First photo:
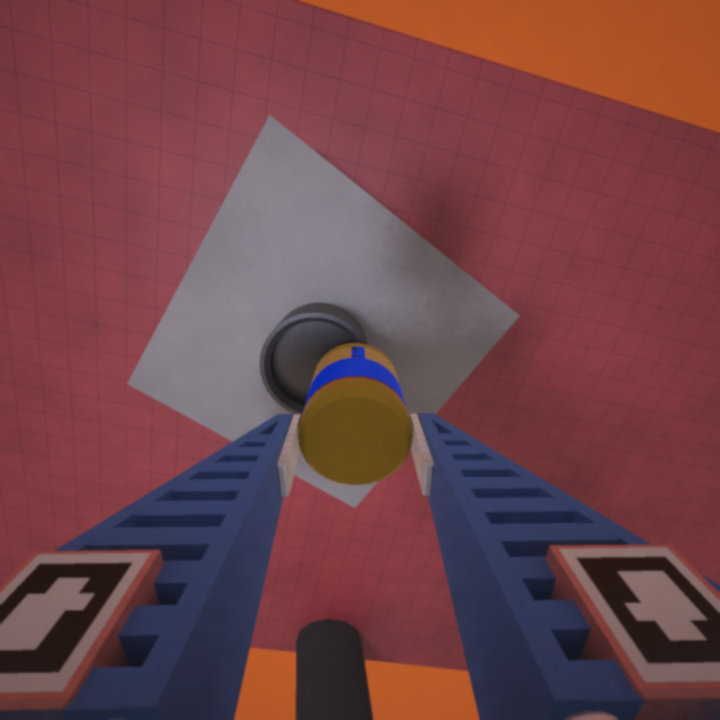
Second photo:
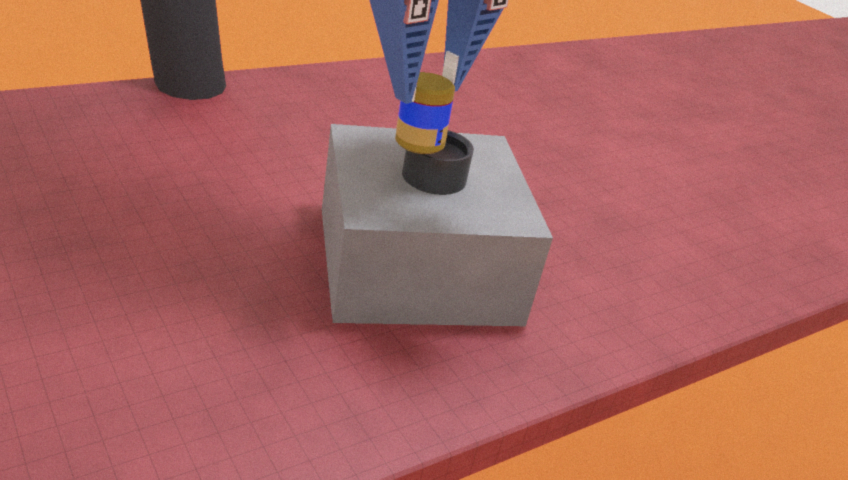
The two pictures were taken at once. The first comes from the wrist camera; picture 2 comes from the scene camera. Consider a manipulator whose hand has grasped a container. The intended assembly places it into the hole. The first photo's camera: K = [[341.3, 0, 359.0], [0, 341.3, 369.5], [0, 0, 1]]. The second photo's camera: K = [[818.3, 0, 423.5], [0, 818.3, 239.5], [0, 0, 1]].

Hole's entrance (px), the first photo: (316, 368)
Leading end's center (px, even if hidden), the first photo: (355, 380)
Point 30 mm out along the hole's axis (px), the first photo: (308, 399)
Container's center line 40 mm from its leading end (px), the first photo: (355, 435)
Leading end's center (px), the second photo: (419, 143)
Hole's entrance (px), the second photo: (440, 143)
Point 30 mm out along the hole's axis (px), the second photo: (448, 103)
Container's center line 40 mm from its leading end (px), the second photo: (428, 86)
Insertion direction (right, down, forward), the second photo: [-0.16, 0.81, 0.57]
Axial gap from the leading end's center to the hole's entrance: 1.8 mm
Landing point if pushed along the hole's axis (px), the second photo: (419, 146)
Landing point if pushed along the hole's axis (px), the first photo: (355, 379)
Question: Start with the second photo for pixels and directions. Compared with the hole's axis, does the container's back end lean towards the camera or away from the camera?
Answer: Away
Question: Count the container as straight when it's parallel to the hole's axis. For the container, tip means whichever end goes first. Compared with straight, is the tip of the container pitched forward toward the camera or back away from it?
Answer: The tip is pitched forward toward the camera.
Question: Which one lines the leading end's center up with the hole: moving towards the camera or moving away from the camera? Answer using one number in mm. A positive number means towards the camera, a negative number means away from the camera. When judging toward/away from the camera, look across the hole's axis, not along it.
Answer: -8.8
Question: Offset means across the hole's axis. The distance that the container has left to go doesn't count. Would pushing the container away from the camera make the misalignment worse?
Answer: No
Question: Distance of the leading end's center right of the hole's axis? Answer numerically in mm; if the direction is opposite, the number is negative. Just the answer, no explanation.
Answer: -13.8
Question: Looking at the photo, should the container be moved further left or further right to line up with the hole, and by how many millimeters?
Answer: Further right, 13.8 mm
